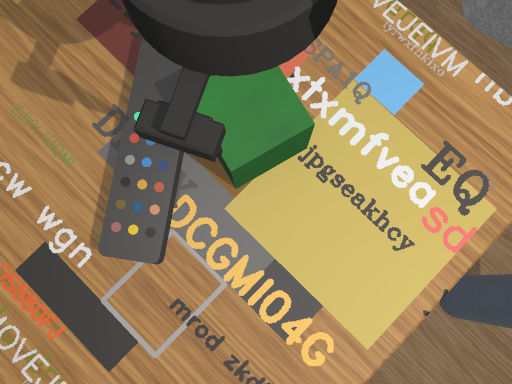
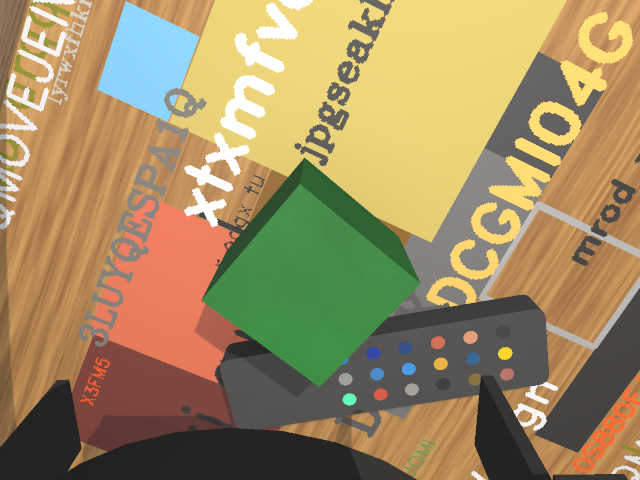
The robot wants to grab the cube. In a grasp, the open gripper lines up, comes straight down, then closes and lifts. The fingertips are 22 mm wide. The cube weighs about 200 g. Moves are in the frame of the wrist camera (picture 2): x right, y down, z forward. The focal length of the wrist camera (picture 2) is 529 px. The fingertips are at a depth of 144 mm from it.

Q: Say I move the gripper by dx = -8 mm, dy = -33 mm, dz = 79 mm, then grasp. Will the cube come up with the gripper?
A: No.
